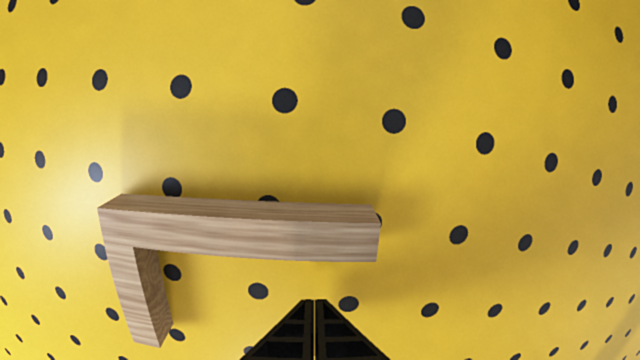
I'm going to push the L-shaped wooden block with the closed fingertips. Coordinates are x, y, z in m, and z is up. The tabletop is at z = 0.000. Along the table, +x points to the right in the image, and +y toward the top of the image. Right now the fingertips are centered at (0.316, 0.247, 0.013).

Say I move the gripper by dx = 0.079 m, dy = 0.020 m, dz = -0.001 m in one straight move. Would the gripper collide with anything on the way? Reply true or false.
false

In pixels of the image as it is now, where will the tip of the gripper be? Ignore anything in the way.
(501, 260)

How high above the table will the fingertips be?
0.012 m
